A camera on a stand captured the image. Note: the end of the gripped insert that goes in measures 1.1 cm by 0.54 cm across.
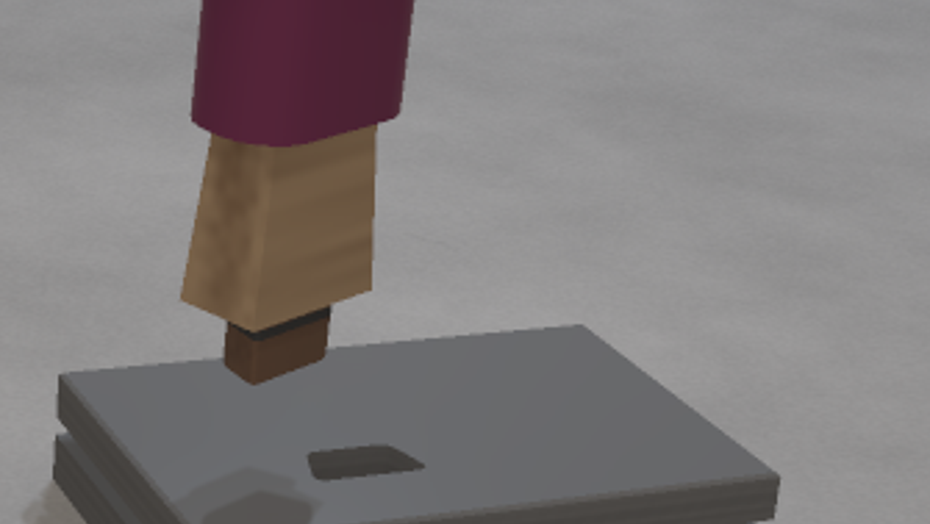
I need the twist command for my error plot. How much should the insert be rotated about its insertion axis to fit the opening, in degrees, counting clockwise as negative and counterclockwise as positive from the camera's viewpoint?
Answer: -26°
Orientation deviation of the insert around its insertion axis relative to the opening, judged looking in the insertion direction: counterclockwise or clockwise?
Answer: counterclockwise
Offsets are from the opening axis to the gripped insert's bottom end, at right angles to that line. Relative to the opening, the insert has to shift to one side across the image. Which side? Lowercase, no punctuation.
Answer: right
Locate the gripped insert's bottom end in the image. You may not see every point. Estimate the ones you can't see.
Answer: [269, 363]
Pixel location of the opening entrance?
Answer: [360, 461]
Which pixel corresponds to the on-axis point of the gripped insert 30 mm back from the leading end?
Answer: [302, 64]
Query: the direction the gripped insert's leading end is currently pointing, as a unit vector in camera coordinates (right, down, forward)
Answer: [-0.10, 0.94, 0.34]
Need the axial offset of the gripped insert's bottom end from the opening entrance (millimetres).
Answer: 10 mm
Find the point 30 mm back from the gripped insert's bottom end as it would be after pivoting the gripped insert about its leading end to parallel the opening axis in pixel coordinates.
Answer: [295, 62]
